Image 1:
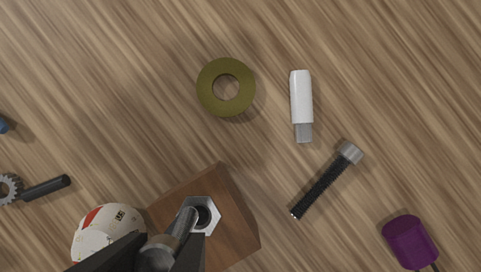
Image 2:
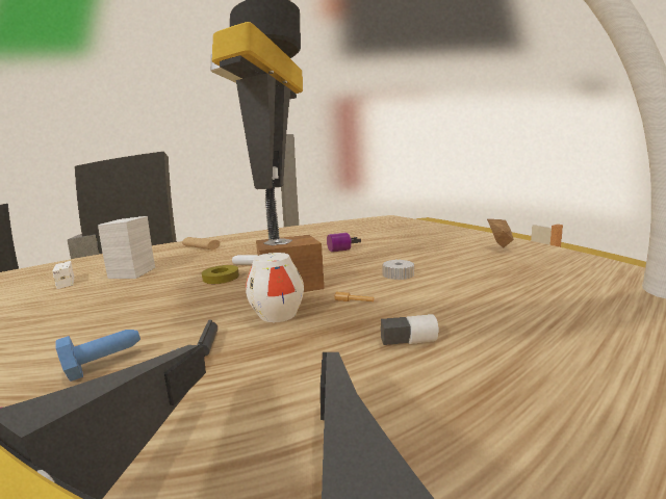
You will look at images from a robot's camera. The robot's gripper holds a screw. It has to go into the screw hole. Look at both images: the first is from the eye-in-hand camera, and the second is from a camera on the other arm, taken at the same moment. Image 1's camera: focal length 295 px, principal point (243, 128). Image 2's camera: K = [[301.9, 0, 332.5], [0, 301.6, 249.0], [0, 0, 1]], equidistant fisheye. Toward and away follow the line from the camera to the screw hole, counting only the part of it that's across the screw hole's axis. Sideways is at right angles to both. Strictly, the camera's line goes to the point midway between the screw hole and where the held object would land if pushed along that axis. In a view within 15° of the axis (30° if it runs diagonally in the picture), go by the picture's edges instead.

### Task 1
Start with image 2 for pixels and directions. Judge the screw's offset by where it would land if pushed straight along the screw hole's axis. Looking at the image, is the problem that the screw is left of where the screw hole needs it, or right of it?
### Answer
It's left of it.

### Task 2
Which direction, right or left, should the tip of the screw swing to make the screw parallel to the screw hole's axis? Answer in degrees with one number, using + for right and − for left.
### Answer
-0.8

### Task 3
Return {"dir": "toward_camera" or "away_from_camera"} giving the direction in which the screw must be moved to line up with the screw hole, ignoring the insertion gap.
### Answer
{"dir": "away_from_camera"}

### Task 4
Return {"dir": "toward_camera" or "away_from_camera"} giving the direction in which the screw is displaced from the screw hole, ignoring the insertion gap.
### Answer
{"dir": "toward_camera"}
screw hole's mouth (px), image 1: (198, 216)
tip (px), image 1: (189, 215)
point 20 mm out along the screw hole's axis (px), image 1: (193, 227)
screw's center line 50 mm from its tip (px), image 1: (169, 247)
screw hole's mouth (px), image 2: (277, 241)
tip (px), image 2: (274, 239)
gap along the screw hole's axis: 3 mm
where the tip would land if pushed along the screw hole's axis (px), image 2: (274, 242)
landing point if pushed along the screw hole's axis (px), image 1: (190, 213)
